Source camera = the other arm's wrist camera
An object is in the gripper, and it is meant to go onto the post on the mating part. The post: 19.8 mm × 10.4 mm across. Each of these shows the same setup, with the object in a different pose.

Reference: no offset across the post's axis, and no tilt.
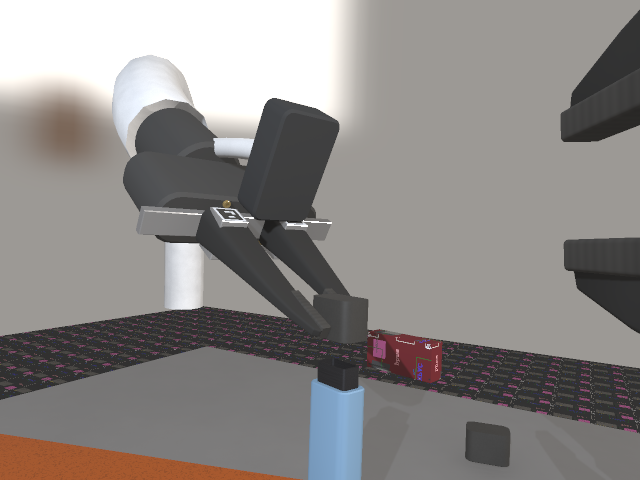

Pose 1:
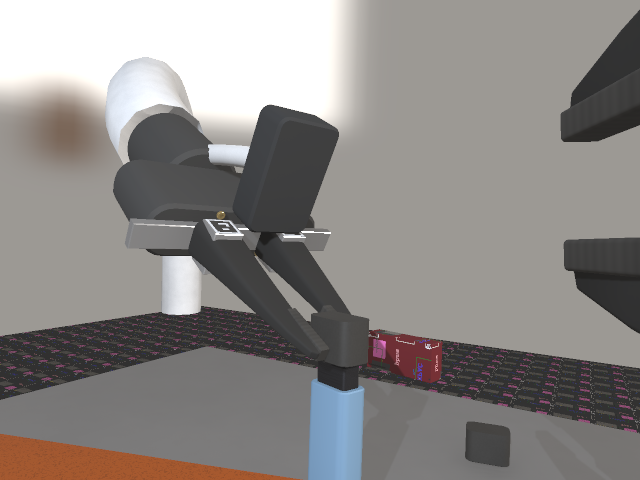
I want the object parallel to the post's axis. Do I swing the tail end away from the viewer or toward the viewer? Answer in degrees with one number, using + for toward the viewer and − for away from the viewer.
0
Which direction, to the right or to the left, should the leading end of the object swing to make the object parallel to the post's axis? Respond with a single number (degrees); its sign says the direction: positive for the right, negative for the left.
0
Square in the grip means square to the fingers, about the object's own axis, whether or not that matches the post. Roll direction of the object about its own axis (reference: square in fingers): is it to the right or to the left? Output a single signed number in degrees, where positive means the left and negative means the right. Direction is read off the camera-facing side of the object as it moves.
0
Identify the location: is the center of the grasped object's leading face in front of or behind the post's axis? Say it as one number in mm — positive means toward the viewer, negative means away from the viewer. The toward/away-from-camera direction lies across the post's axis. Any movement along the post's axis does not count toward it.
12.0
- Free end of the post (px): x=338, y=363
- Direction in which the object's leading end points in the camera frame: [-0.04, 1.00, 0.00]
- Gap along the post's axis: 5.3 mm

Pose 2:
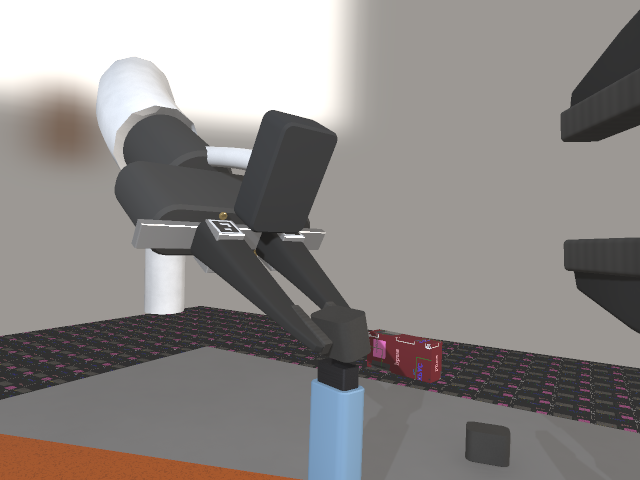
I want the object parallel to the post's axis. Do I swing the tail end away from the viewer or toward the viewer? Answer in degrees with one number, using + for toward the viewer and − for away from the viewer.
-10
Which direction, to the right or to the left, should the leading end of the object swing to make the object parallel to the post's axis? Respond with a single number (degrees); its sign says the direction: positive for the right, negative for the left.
-11
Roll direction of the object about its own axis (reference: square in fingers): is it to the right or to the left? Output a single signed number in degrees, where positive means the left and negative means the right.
4
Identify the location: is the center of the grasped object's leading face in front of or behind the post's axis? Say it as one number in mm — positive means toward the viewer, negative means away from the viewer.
-1.7
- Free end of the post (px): x=338, y=363
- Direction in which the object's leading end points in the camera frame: [0.16, 0.97, 0.17]
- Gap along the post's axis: 5.5 mm

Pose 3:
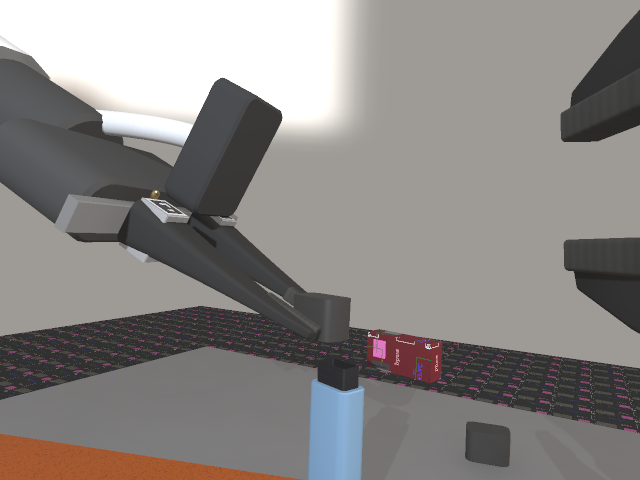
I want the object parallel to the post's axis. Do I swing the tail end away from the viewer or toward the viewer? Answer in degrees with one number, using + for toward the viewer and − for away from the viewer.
1
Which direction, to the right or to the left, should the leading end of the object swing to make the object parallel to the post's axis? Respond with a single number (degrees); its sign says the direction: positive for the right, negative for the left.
1
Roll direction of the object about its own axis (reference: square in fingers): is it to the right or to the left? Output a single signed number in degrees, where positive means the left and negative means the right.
25
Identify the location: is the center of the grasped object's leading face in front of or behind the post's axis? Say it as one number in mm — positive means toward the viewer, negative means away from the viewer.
3.5
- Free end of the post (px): x=338, y=363
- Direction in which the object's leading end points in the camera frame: [-0.05, 1.00, -0.01]
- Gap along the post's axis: 13.3 mm
